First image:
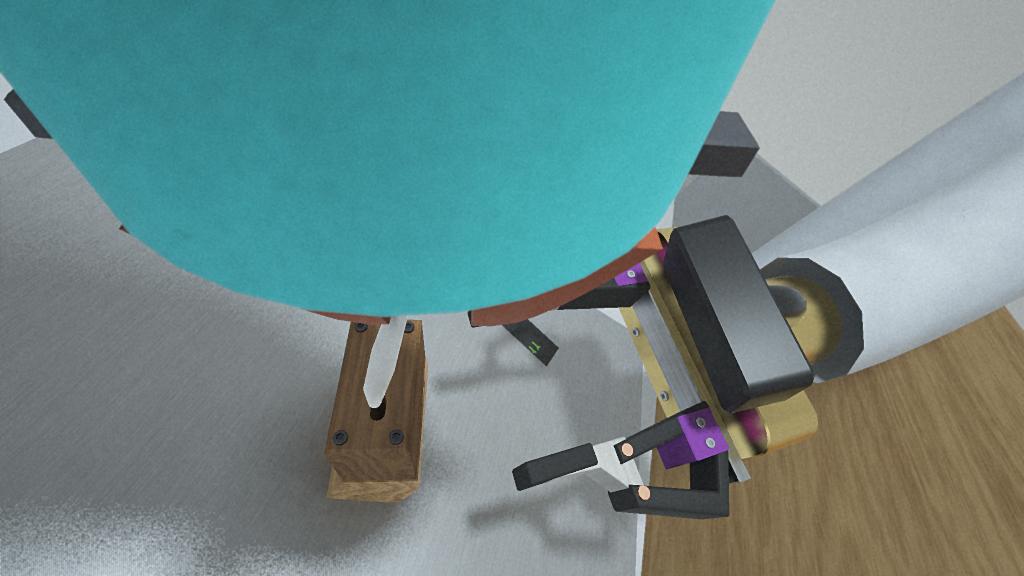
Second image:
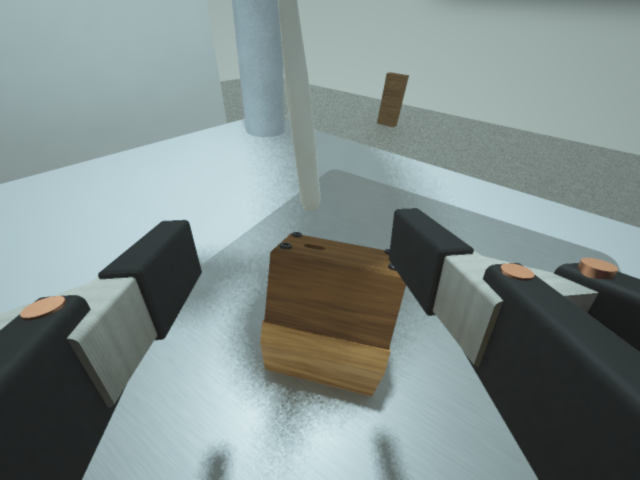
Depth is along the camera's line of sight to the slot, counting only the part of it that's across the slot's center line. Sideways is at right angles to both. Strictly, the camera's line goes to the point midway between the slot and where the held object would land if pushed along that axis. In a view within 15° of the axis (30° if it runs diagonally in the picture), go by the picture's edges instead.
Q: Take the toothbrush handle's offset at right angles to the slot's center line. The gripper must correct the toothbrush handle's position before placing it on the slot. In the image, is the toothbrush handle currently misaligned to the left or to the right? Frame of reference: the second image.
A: To the left

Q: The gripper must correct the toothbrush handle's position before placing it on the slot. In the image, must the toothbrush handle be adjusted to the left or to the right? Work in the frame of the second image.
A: To the right

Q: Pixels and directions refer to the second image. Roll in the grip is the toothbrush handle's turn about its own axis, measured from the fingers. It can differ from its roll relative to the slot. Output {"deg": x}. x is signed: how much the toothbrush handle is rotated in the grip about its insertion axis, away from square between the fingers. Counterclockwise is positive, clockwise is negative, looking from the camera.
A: {"deg": 24}

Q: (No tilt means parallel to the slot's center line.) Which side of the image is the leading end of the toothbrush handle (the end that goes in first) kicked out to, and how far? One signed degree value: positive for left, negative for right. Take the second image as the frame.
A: -13°

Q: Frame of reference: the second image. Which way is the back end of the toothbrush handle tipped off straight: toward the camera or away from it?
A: The back end is tipped toward the camera.

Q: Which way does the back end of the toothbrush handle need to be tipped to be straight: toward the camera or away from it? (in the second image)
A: The back end needs to be tipped away from the camera.

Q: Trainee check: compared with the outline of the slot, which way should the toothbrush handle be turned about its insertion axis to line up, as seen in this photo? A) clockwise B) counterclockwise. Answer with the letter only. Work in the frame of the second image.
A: A

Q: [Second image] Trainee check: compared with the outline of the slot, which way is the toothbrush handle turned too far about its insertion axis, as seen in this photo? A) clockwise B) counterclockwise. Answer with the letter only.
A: B
